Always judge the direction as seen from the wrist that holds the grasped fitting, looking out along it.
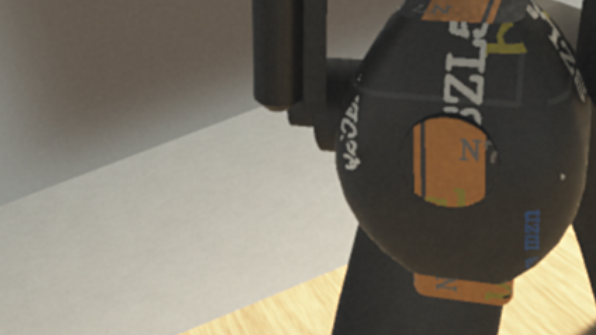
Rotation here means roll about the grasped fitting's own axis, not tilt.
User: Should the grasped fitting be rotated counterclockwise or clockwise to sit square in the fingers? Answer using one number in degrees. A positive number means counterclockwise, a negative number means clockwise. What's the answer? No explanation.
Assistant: 19
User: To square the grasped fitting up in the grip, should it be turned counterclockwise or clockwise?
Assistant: counterclockwise
